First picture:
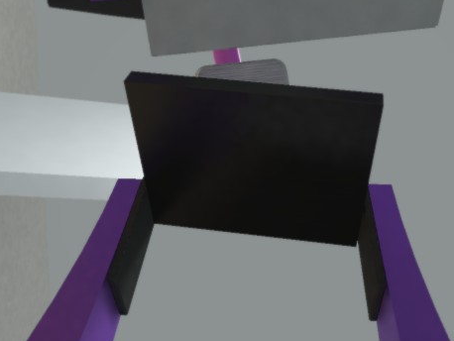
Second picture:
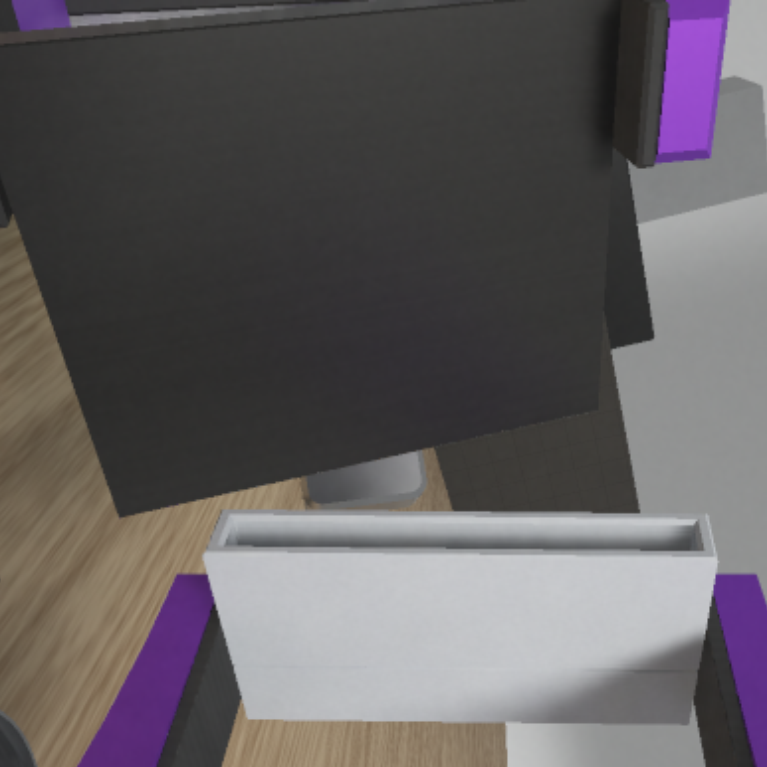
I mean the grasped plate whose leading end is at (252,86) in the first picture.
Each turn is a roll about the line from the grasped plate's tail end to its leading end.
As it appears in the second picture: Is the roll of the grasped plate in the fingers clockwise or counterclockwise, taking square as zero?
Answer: Counterclockwise
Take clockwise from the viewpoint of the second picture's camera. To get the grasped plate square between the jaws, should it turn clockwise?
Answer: Yes
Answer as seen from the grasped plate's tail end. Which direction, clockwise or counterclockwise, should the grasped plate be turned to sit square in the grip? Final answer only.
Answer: Clockwise
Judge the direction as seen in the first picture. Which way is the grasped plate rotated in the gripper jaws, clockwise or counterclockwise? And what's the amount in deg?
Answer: 7 degrees clockwise
